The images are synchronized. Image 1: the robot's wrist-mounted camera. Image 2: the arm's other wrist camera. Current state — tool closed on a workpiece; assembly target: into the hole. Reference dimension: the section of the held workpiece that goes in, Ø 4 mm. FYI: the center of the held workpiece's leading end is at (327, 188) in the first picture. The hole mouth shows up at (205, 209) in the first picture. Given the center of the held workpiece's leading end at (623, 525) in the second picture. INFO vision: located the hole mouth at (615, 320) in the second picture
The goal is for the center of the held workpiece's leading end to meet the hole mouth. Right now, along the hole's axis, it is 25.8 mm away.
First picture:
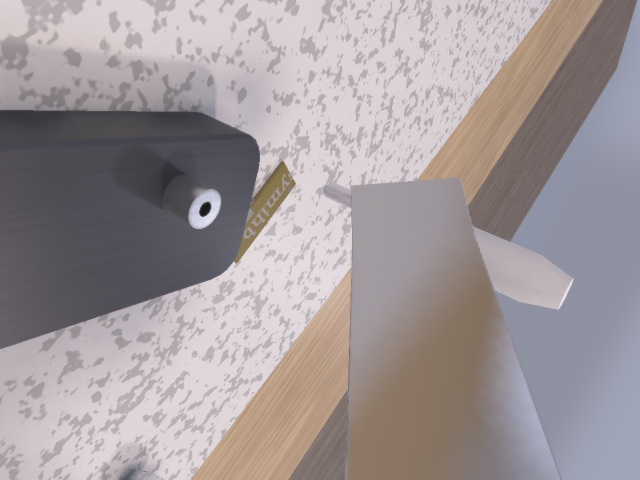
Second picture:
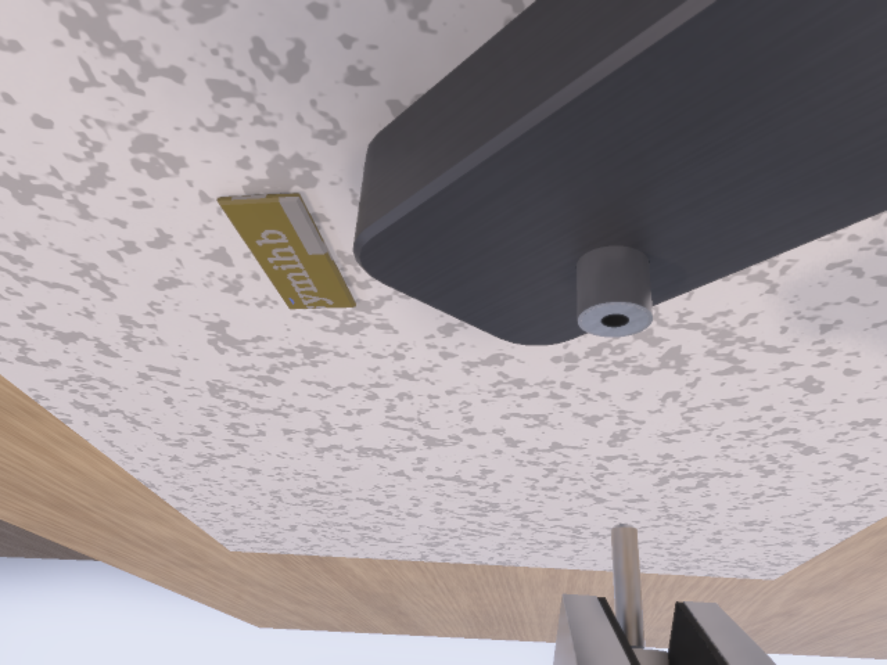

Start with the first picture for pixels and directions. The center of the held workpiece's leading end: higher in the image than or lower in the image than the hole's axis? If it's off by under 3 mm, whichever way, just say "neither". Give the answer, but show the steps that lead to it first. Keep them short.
Tip at (327, 188), hole at (205, 209)
Gap along the axis ≈ 25.8 mm
Pushed straight in, it lands at (248, 150)
Its miss has a component of 71.8 px toward the top of the picture
Scale that way ≈ 3.9 px/mm
Offset = 71.8 / 3.9 = 18.4 mm
=> Higher
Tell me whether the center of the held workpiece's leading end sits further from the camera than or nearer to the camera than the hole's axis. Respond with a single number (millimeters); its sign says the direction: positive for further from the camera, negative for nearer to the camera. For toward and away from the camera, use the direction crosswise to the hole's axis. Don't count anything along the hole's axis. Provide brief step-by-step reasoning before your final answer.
The first picture: tip at (327, 188), hole at (205, 209)
The second picture: tip at (623, 525), hole at (615, 320)
Let g be the gap along the axis, d the offset away from the first picture's camera, and s the offset downward in the first picture
s ≈ -18.4 mm
In the first picture it looks 22.3 mm out along the axis: 0.79 g + 0.62 d + 0.05 s = 22.3
In the second picture it looks -0.2 mm across the axis (right is positive): -0.97 d - 0.24 s = -0.2
Solving: g = 25.7 mm, d = 4.8 mm
=> 4.8
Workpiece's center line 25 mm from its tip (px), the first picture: (419, 229)
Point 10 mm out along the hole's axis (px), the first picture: (233, 225)
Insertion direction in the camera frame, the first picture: [-0.79, -0.42, 0.45]
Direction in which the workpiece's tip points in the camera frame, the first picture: [-0.80, -0.40, 0.45]
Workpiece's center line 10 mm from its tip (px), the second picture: (627, 593)
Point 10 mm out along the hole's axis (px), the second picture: (617, 381)
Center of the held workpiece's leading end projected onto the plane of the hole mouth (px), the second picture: (616, 373)
